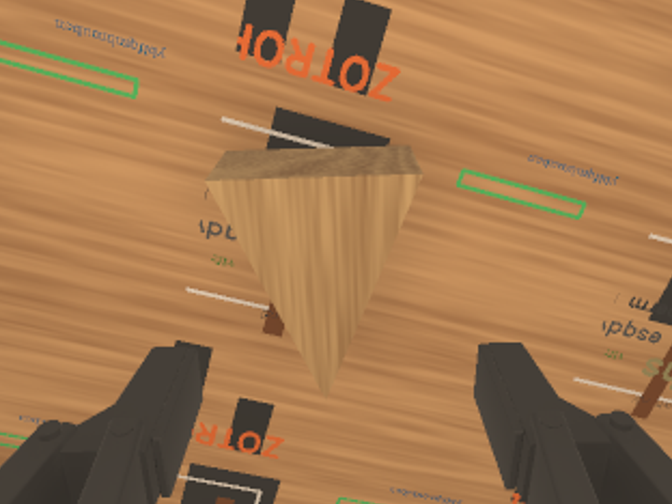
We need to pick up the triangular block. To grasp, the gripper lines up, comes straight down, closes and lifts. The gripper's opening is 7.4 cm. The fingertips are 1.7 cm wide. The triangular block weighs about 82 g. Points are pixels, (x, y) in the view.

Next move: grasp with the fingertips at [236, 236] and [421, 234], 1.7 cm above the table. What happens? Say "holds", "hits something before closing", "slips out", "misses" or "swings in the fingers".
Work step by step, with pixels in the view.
Way in: clear.
The fingers overlap it by 2.1 cm from their tips.
Width at the pads: 5.6 cm
Once gripped, the pads press on it about 20° from head-on.
Weight: about 82 g
Center of mass: [320, 238], 0.1 cm horizontally from the middle of where it's gripped
The pads can hold that.
Answer: holds
